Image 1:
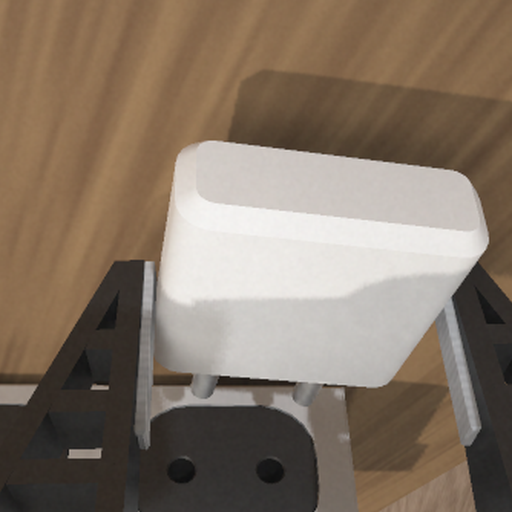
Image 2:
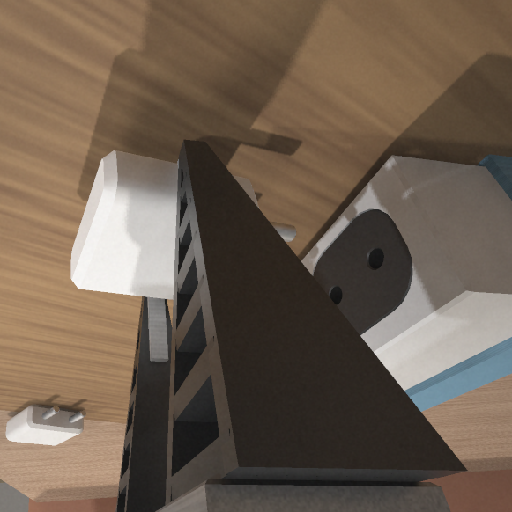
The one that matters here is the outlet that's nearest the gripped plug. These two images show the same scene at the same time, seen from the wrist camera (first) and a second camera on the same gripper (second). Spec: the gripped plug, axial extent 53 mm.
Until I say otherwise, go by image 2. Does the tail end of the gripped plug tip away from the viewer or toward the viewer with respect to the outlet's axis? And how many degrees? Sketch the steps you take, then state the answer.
If it were straight, the gripped plug would be seen about 61° from end-on
It's seen about 56° from end-on
Its tail end leans 61 - 56 = 5° toward the viewer, so its tip points away from the viewer
Answer: toward, 5°

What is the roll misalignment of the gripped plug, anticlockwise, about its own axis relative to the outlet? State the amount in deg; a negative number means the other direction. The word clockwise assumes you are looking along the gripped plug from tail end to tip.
-1

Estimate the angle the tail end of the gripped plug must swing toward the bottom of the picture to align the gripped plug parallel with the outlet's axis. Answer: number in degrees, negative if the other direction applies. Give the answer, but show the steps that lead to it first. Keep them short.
Tip at [271, 255]
50 mm back along its center line: [98, 227]
If it were straight, that would be at [94, 242]
The difference has a component of 14.7 px toward the top of the picture
At about 3.96 px/mm, that's 14.7 / 3.96 = 3.7 mm
Its tail end leans asin(3.7 / 50) = 4° that way, so its tip points toward the bottom of the picture
Answer: 4

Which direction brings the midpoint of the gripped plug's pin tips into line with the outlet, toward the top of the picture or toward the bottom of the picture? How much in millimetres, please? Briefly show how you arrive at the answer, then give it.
Tip at [271, 255], outlet at [353, 278]
Gap along the axis ≈ 27.0 mm
Pushed straight in, it lands at [356, 261]
Its miss has a component of 17.0 px toward the top of the picture
Scale that way ≈ 3.42 px/mm
Offset = 17.0 / 3.42 = 5.0 mm
Answer: down, 5.0 mm
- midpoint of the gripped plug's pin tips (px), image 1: [252, 393]
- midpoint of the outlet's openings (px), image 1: [226, 469]
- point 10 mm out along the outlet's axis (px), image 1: [229, 450]
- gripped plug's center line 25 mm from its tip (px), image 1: [285, 316]
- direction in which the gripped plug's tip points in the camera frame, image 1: [-0.16, 0.50, 0.85]
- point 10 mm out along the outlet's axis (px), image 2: [323, 276]
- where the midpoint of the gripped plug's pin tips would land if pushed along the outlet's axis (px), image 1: [241, 454]
